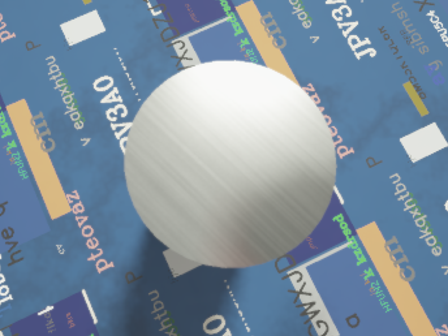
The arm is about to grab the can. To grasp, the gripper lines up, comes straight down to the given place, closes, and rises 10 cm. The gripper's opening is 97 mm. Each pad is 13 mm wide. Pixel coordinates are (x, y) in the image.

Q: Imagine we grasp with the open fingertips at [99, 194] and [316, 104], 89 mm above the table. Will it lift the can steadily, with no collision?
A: Yes
